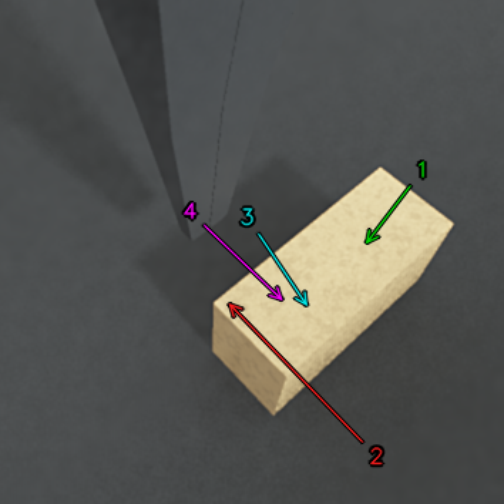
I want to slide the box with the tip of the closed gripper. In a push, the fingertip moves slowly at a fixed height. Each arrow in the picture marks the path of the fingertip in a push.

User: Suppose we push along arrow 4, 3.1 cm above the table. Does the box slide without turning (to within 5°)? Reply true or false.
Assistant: false
